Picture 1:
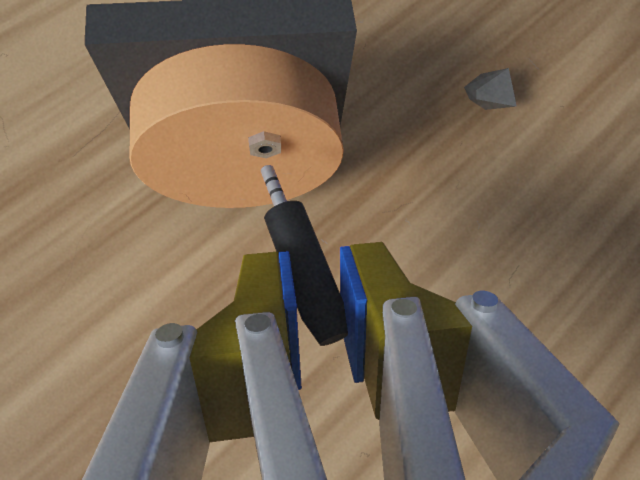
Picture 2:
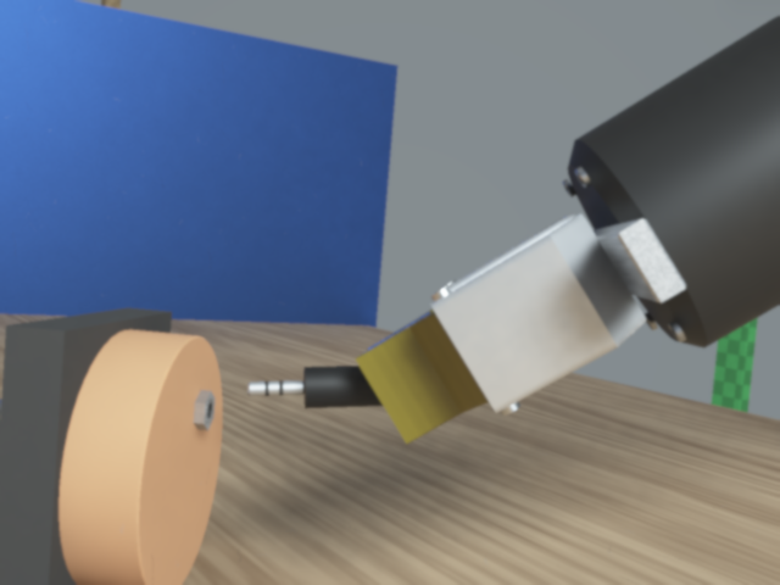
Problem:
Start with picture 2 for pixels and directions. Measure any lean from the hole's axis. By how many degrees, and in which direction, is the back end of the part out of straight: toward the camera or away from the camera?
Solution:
12.5°, away from the camera

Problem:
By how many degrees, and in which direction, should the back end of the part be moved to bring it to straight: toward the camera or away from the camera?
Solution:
12.5°, toward the camera

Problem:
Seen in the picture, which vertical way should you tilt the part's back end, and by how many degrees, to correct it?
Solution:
Down, 7.4°

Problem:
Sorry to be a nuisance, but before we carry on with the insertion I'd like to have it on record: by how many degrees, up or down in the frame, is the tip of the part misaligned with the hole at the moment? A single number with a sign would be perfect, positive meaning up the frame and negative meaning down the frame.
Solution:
-7.4°

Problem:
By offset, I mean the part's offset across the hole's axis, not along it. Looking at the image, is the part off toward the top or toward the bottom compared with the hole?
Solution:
It's off toward the top of the image.

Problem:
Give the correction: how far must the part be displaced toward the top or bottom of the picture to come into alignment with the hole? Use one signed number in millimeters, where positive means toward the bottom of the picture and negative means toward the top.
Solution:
+6.2 mm

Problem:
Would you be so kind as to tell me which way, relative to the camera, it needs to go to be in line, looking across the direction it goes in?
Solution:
Away from the camera

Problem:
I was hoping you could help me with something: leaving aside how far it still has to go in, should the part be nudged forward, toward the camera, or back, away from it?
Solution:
back

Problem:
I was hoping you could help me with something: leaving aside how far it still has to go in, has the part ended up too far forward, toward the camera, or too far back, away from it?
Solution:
forward
